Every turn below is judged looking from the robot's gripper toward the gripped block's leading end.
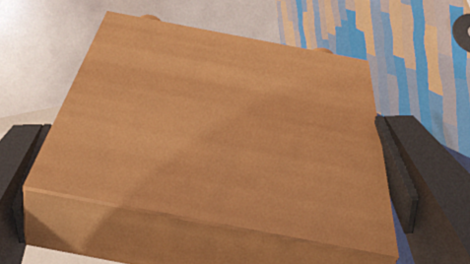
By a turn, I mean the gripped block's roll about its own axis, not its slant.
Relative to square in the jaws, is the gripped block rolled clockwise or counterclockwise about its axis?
Clockwise
